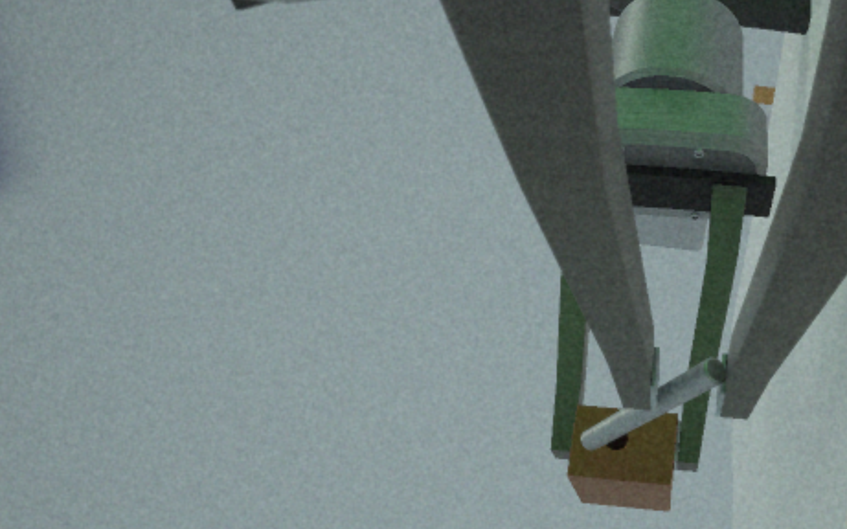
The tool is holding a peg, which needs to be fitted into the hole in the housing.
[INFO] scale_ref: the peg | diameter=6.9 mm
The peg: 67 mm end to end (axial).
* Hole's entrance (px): (616, 438)
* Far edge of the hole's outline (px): (613, 427)
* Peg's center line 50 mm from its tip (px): (677, 391)
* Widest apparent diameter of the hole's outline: 24 px
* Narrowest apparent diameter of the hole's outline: 22 px
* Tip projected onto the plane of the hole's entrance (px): (592, 450)

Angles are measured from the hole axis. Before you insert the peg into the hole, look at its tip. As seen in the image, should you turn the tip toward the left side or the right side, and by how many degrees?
The right side, 32 degrees

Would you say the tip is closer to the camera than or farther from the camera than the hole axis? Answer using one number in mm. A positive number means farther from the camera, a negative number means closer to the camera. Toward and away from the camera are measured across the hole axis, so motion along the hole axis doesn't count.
-1.8

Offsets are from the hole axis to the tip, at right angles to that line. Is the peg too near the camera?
Yes

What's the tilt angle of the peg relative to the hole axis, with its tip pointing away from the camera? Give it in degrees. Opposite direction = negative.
+12

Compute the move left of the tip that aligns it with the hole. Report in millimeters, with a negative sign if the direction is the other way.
-8.7

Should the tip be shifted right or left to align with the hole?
Right
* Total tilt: 33°
